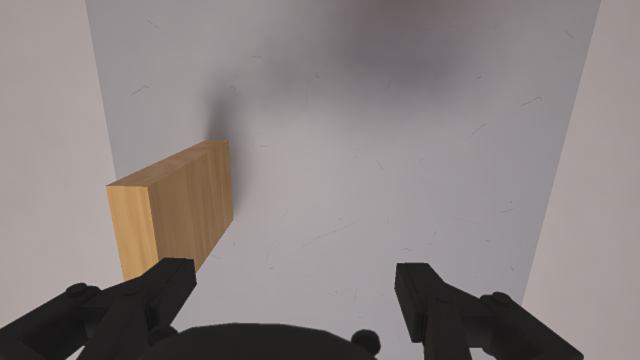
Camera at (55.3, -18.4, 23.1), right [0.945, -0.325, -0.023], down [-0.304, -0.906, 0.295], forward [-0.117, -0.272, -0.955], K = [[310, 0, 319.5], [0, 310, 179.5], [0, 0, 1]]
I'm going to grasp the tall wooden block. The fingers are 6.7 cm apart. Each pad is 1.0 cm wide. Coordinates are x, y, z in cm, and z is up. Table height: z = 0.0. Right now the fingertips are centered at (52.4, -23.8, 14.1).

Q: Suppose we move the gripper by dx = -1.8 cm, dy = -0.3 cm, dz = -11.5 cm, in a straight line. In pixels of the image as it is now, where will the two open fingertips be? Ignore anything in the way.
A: (241, 187) and (336, 188)

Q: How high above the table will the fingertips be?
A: 2.5 cm

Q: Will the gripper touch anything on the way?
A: Yes.

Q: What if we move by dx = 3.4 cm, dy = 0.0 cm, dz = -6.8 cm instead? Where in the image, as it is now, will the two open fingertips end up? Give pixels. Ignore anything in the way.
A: (305, 180) and (431, 182)

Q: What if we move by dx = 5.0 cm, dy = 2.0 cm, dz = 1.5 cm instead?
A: (313, 188) and (579, 192)

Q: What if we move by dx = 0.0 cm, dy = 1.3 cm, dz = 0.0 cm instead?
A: (179, 239) and (384, 243)

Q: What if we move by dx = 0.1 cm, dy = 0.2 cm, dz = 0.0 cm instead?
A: (196, 266) and (396, 271)

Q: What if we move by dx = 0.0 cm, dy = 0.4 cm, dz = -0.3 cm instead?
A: (194, 256) and (390, 260)

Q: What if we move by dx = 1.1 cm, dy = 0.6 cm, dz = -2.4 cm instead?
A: (239, 217) and (406, 220)

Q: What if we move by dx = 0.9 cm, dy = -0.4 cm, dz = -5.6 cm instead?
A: (259, 209) and (390, 212)
